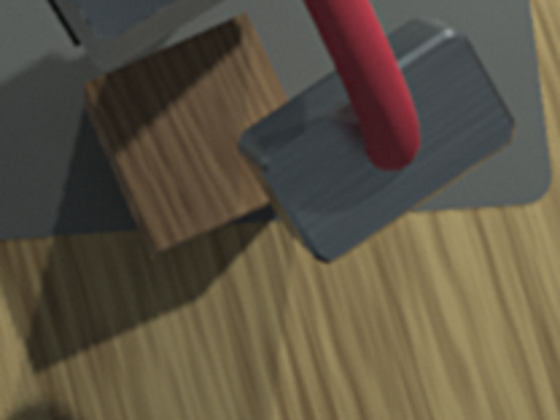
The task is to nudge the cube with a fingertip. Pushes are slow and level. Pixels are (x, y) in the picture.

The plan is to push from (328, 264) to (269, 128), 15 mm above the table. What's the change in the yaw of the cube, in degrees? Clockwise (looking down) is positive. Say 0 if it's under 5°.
-25
